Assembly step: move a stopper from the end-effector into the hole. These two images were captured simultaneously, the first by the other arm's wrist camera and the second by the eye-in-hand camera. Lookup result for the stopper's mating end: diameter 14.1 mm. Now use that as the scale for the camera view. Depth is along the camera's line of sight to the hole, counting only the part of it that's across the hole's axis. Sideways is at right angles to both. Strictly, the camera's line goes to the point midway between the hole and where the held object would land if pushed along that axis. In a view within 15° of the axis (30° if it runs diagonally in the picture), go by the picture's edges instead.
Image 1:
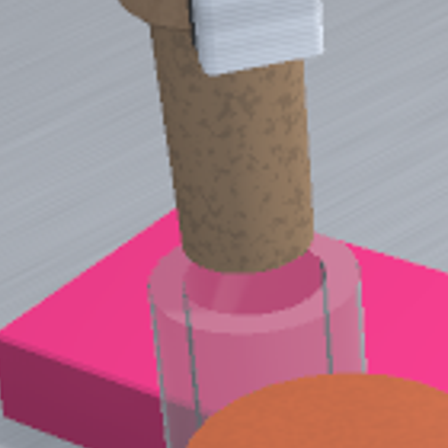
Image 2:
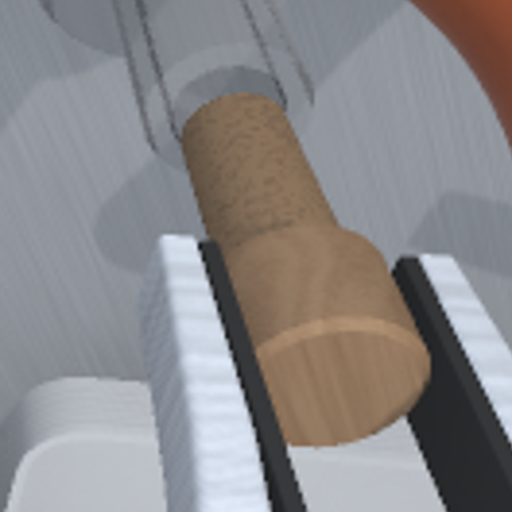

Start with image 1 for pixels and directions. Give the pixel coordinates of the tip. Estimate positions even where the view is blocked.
(248, 237)
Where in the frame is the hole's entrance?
(253, 277)
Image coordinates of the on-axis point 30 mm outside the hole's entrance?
(229, 4)
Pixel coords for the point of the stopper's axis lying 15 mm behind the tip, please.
(234, 106)
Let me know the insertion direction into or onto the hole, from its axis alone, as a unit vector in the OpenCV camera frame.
[0.08, 0.84, 0.54]
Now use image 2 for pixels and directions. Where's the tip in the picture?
(233, 135)
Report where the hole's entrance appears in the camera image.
(227, 112)
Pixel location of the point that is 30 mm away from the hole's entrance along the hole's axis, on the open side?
(280, 266)
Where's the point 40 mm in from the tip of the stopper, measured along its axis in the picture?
(322, 367)
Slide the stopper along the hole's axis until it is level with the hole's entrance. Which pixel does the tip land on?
(226, 114)
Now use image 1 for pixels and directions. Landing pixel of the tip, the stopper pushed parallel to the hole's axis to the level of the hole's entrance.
(251, 277)
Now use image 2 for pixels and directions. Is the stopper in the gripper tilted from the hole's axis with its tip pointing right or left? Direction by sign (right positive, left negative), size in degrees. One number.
-1
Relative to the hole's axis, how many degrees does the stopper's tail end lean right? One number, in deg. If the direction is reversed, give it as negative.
+1
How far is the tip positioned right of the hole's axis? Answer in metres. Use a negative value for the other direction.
0.000
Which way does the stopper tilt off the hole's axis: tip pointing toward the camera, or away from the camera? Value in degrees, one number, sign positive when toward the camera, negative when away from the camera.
+2
